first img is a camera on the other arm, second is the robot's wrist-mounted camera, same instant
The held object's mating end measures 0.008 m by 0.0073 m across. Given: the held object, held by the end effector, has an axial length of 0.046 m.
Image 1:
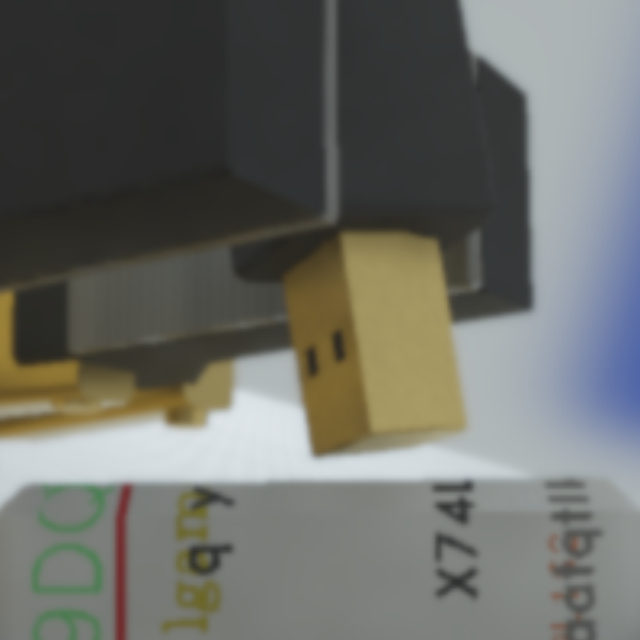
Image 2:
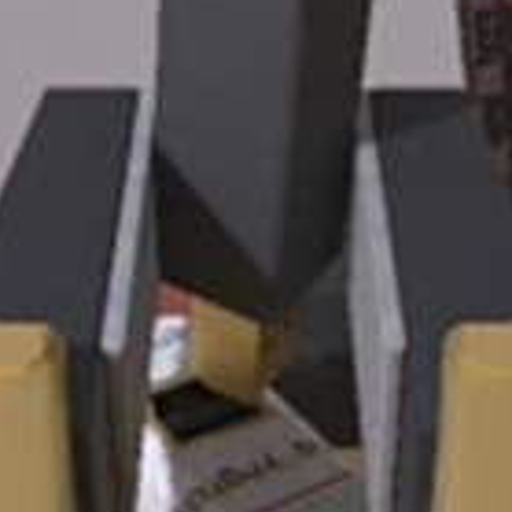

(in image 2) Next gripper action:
Tilt the held object's rear end 4° left and 7° away from the camera, pivoting on its tip. Turn it 28° clockwise, as seen from its rear end. Move the held object 4 mm left and 3 mm towards the camera. Then slide it straight in.
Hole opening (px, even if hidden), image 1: (377, 487)
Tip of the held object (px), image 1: (393, 444)
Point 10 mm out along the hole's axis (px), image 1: (375, 333)
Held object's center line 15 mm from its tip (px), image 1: (354, 204)
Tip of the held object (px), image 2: (238, 365)
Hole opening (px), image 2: (200, 406)
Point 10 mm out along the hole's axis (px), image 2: (197, 315)
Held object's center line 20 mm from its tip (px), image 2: (252, 190)
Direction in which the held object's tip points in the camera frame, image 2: [-0.06, 0.83, 0.55]
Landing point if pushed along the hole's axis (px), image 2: (238, 384)
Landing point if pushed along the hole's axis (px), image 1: (393, 480)
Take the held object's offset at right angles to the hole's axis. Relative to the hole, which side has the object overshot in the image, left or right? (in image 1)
Right
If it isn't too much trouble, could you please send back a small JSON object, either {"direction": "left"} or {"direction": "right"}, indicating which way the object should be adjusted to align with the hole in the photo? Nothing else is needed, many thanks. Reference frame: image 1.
{"direction": "left"}
